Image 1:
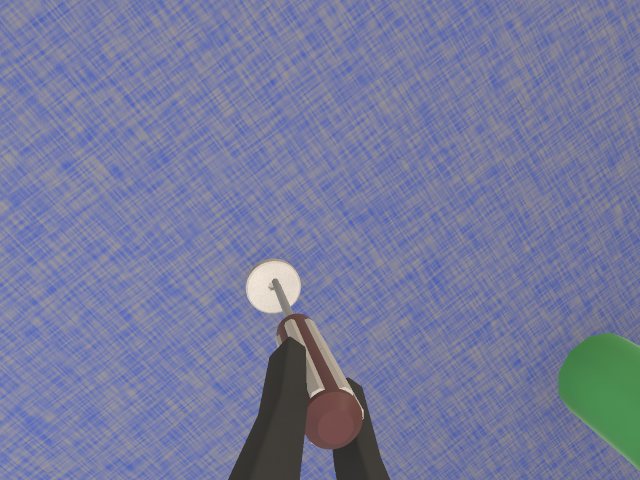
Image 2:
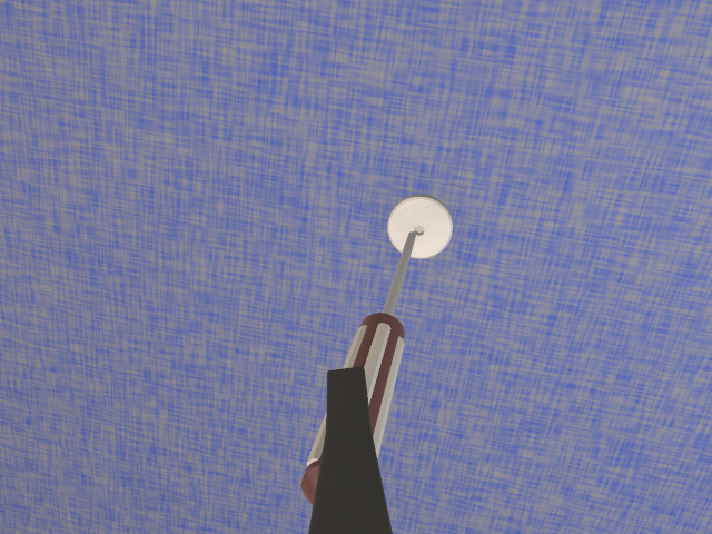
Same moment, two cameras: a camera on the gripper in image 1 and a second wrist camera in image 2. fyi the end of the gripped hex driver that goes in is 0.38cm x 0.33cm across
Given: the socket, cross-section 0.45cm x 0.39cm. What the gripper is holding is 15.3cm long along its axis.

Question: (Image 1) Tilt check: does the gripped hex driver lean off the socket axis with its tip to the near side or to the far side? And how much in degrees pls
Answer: 5° to the far side
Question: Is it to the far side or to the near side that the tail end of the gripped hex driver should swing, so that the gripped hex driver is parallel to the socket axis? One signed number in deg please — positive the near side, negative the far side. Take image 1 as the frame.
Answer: -5
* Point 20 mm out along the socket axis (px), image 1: x=277, y=299
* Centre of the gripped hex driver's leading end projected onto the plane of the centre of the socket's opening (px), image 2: x=412, y=234
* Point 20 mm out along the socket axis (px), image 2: x=416, y=244
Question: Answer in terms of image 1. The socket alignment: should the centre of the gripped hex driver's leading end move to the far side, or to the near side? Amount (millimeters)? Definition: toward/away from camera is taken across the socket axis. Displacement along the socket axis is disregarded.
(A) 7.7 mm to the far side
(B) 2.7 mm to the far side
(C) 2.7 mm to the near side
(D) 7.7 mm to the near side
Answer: B
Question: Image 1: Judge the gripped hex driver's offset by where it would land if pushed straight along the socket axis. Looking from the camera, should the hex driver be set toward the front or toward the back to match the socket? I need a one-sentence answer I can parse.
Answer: It should be set toward the back.
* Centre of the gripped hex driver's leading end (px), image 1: x=275, y=281
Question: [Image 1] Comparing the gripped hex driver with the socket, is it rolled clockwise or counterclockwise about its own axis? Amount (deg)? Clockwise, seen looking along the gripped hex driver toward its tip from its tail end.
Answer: Can't tell exactly from this view: somewhere between 33° clockwise and 1° clockwise. I'd look again from closer, or from another side.
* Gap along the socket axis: 1.3 mm
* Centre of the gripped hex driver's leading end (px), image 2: x=412, y=234
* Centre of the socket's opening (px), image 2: x=419, y=231
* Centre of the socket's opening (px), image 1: x=272, y=286
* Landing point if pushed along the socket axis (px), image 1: x=274, y=280
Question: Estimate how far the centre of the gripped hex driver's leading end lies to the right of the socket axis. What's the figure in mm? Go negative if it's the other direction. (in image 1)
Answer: +2.1
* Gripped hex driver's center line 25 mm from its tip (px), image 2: x=405, y=257
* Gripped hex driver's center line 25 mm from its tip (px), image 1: x=279, y=293
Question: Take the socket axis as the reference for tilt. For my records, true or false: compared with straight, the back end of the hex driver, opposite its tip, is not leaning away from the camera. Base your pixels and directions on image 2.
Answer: False
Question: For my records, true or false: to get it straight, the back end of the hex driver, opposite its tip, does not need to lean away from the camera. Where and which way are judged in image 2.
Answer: True
